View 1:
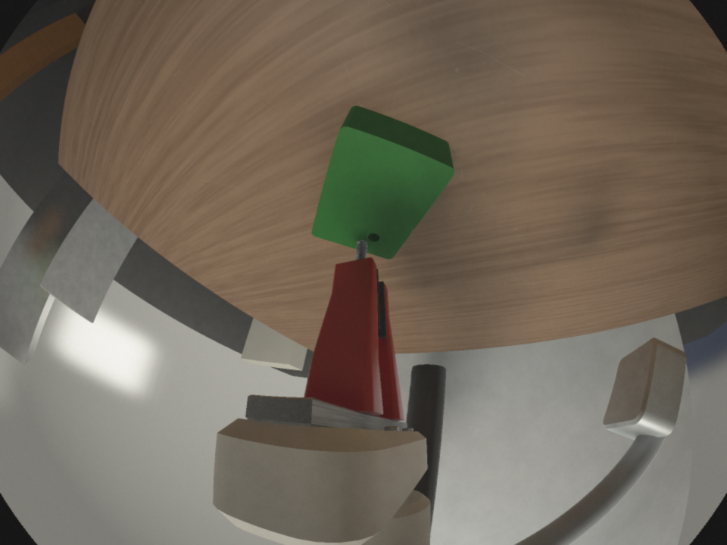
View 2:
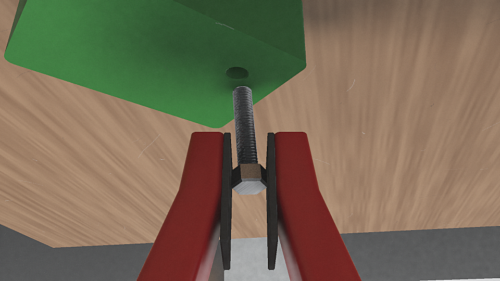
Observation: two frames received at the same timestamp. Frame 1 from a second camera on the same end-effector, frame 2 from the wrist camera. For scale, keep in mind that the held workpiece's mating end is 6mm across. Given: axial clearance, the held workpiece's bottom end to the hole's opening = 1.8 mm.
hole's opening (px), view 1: (373, 237)
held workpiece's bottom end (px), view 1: (362, 242)
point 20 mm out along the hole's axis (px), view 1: (368, 267)
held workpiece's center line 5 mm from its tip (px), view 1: (361, 250)
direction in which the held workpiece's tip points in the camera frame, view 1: [0.04, -0.86, 0.50]
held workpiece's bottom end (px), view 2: (241, 91)
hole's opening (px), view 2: (236, 73)
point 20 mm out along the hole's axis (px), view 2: (235, 133)
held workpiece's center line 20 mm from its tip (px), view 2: (246, 146)
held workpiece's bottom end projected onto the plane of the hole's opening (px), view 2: (242, 86)
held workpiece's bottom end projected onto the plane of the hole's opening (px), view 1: (362, 240)

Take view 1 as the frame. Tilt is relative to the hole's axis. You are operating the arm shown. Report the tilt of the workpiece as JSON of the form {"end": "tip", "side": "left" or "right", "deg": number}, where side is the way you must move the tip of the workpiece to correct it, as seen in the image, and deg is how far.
{"end": "tip", "side": "right", "deg": 6}

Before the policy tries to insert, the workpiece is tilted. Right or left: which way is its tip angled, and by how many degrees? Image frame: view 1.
Left, 6 degrees

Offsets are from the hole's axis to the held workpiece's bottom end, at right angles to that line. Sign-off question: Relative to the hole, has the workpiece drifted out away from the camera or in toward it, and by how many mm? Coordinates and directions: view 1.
Out away from the camera, 4.1 mm

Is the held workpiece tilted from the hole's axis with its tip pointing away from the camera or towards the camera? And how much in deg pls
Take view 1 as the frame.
2° towards
